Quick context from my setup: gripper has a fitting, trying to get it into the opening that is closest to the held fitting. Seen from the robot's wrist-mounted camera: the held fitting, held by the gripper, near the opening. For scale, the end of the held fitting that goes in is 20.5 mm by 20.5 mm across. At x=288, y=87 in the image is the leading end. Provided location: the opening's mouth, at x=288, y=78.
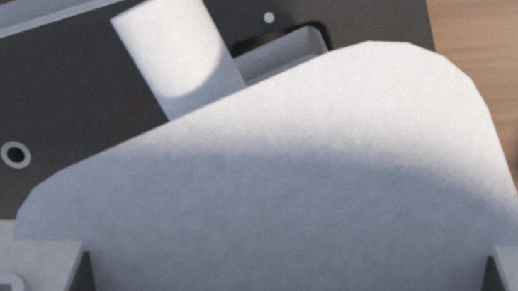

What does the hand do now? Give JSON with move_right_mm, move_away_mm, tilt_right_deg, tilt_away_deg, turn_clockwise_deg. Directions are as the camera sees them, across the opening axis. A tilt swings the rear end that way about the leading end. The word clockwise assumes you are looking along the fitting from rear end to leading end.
{"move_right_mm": -0.1, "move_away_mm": 0.1, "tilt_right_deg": 0, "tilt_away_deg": 0, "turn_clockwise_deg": 8}
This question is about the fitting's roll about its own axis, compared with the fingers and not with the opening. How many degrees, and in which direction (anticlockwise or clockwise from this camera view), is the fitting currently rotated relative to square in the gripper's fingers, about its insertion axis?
25°, anticlockwise
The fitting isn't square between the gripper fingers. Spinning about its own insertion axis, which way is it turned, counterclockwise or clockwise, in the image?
counterclockwise
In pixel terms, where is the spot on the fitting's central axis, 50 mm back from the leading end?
x=286, y=245
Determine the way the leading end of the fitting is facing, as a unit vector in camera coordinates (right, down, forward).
[0.01, -0.35, 0.94]
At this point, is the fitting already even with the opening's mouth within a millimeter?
No
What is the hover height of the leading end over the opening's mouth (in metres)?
0.006 m
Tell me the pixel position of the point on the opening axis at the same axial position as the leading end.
x=288, y=87
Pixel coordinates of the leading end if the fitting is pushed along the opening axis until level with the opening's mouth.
x=288, y=78
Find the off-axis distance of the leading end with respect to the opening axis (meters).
0.000 m
